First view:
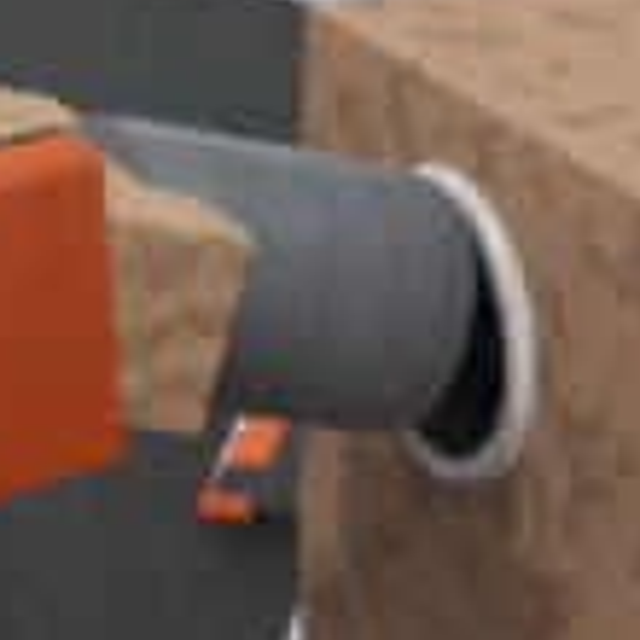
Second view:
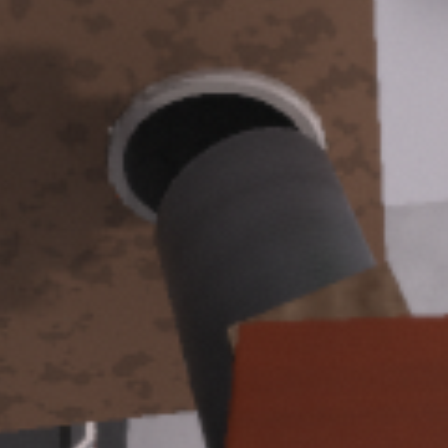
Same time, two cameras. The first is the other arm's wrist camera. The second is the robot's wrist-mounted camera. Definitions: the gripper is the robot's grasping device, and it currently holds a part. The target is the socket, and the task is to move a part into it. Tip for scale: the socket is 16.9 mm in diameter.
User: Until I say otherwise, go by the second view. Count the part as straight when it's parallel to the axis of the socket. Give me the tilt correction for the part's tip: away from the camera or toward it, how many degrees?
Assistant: Toward the camera, 3°
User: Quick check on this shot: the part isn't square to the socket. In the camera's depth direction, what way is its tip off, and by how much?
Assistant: Away from the camera, 3°
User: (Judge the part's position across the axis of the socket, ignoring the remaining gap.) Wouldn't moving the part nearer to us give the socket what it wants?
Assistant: Yes
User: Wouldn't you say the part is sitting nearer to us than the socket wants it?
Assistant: No
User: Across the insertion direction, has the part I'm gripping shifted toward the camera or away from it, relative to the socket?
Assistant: It has shifted away from the camera.
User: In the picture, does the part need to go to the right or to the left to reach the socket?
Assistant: It needs to go to the left.
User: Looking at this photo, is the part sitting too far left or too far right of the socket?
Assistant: It's sitting too far right.
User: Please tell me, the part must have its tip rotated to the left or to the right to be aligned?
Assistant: To the right.
